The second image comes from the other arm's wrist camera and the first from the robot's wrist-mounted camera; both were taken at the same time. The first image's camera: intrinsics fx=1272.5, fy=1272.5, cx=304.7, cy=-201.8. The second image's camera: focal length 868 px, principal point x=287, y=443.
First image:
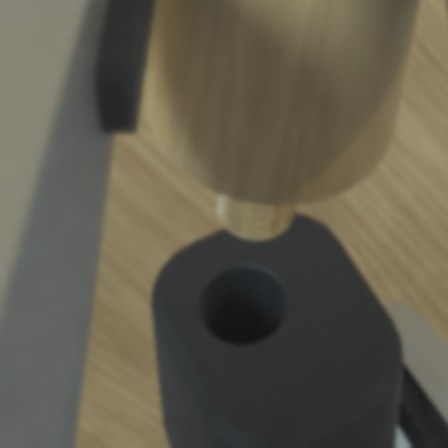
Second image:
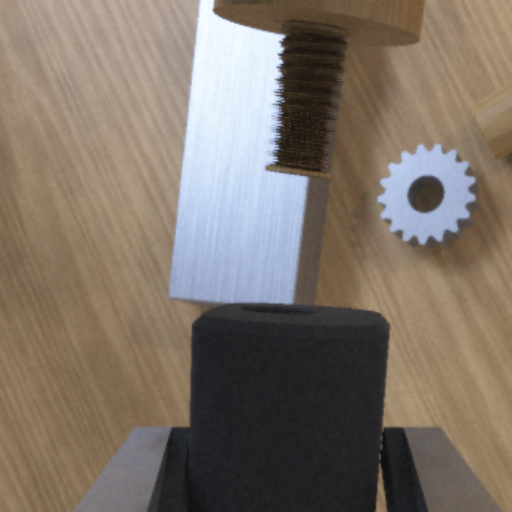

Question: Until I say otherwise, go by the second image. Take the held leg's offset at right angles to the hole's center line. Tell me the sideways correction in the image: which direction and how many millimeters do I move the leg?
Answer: Left, 1.2 mm
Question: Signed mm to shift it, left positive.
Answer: 1.2 mm
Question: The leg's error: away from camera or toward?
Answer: Toward the camera.
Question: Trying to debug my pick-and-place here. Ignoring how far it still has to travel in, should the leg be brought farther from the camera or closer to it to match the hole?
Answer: Farther
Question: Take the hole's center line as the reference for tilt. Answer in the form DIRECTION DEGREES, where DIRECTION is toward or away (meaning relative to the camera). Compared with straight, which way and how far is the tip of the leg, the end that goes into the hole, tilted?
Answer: away 4.3
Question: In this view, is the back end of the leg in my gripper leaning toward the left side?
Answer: No
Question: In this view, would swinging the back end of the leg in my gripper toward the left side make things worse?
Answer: No
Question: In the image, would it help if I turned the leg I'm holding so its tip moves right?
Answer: Yes
